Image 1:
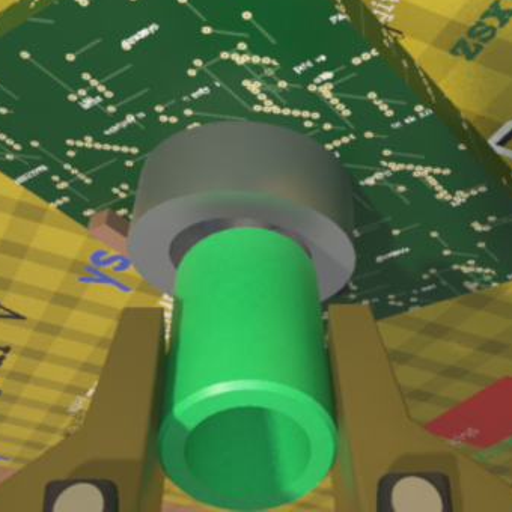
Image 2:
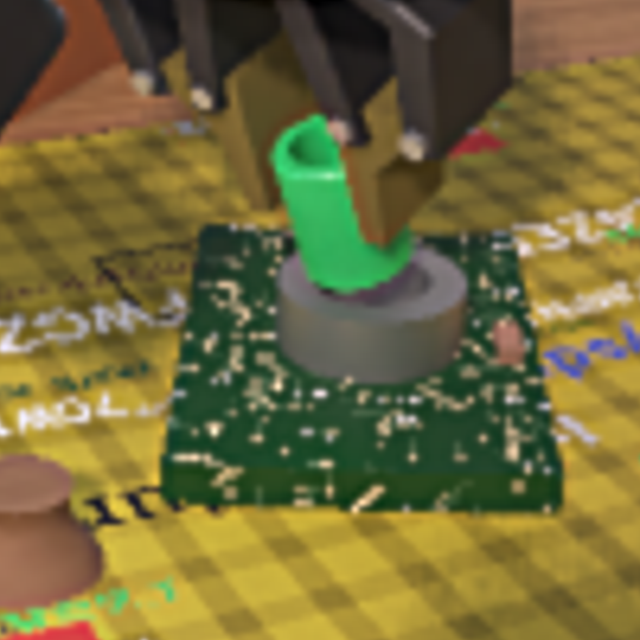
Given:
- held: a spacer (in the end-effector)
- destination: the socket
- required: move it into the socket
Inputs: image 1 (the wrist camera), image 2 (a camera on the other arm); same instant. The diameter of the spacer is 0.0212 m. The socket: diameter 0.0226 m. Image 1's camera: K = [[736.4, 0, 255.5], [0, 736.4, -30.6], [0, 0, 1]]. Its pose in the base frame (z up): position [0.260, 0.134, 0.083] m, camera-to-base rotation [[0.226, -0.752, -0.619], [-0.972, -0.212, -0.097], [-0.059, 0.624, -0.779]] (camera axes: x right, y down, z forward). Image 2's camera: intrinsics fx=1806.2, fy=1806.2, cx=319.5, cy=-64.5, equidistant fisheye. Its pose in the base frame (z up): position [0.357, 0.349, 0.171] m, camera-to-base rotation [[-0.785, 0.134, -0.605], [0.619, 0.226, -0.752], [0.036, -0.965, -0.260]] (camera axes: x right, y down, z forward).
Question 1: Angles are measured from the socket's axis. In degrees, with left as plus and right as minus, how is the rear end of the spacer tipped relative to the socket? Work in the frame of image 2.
+14.2°

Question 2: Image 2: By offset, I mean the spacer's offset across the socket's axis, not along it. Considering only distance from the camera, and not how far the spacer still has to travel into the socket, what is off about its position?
It is too close to the camera

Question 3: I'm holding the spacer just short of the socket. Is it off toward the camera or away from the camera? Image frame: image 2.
It's off toward the camera.

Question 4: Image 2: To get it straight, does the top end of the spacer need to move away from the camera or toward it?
Away

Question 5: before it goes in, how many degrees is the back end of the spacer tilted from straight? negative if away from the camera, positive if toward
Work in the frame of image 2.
+12.6°
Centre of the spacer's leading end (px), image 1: [246, 285]
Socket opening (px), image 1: [240, 258]
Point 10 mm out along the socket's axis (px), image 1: [235, 321]
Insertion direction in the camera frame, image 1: [0.06, -0.62, 0.78]
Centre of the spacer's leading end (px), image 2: [358, 254]
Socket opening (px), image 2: [372, 279]
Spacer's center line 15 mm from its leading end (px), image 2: [341, 190]
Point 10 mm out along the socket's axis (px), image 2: [374, 231]
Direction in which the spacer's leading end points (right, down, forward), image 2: [0.22, 0.87, 0.44]
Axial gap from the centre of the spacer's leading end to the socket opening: 6 mm
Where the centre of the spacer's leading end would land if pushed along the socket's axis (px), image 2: [357, 282]
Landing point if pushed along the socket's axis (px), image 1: [248, 249]

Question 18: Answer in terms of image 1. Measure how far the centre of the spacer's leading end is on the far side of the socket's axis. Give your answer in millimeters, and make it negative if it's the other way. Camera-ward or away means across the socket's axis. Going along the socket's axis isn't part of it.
-3

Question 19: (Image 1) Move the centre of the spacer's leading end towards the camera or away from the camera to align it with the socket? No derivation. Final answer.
Away
